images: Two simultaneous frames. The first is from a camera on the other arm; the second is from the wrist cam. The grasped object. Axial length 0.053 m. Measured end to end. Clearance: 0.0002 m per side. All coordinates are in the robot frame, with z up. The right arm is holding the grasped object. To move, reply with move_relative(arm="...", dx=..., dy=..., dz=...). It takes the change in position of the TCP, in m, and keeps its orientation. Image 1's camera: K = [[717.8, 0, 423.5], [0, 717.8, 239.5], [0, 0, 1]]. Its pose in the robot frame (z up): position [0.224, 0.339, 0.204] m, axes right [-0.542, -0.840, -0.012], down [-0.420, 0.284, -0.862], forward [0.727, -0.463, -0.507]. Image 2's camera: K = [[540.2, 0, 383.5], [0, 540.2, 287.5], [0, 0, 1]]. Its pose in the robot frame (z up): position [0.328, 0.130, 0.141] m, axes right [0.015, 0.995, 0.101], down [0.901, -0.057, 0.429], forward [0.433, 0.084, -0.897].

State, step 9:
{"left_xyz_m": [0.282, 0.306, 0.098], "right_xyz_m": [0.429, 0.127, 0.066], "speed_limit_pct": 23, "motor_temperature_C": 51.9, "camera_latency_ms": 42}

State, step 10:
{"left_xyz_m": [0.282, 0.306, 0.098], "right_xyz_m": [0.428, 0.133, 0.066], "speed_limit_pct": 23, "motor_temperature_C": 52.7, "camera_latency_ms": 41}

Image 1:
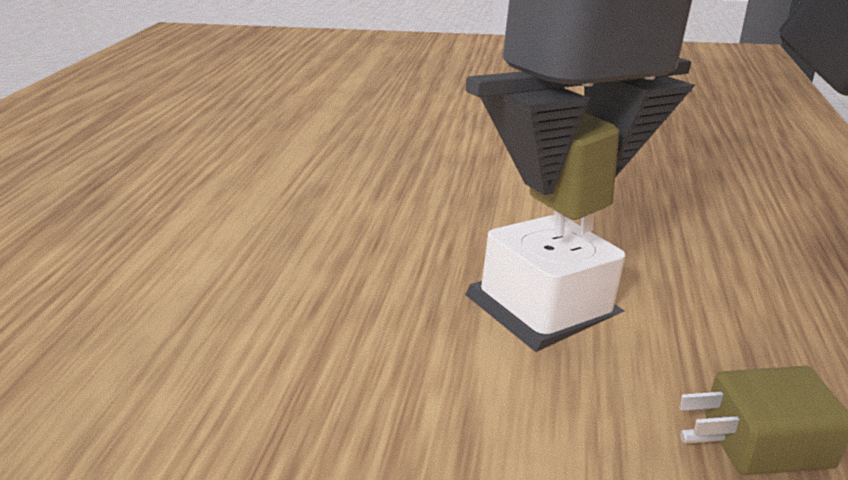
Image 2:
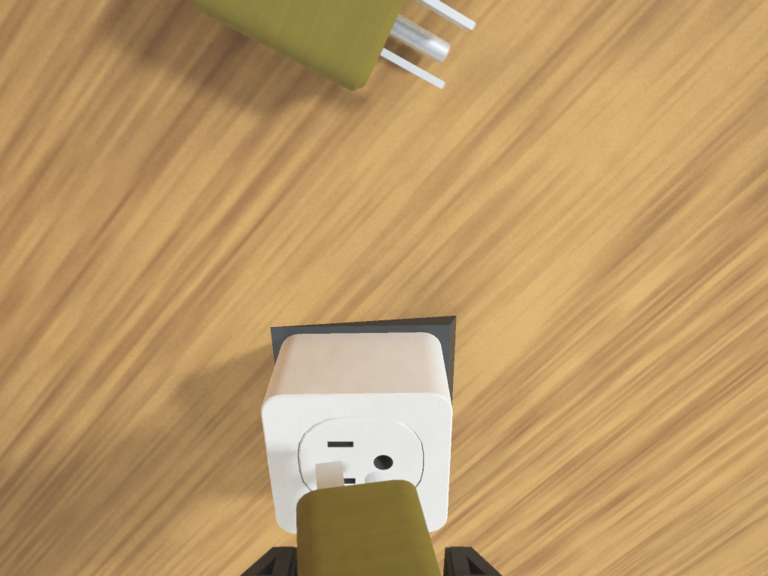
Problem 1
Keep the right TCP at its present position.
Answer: move_relative(arm="right", dx=0.000, dy=0.000, dz=0.000)

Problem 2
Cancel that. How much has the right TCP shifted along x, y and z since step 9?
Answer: [-0.001, 0.006, 0.000]

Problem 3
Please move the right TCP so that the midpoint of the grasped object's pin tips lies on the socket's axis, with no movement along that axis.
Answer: move_relative(arm="right", dx=0.002, dy=0.002, dz=0.000)
